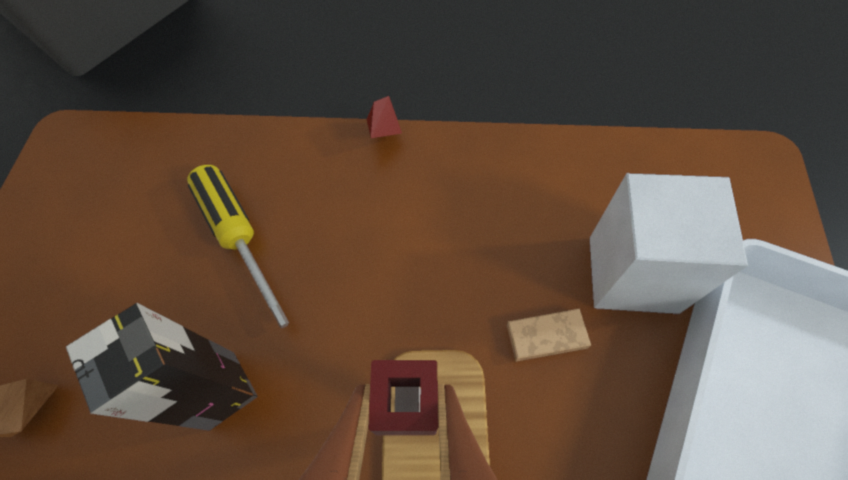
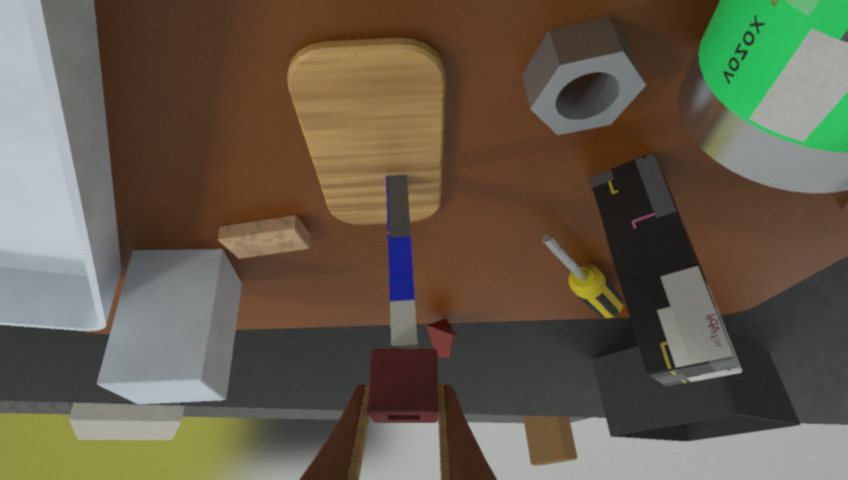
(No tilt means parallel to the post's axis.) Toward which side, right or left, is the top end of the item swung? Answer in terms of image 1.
right
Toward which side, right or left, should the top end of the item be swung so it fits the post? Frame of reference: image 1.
left
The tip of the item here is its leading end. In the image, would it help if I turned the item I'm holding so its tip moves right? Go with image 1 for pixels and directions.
Yes
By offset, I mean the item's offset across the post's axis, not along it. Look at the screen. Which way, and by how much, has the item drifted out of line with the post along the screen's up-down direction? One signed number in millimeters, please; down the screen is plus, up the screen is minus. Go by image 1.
+1 mm
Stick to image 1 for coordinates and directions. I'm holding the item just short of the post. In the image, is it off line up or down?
down
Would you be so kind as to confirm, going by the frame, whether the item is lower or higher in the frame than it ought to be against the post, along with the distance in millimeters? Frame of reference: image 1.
Lower, 1 mm
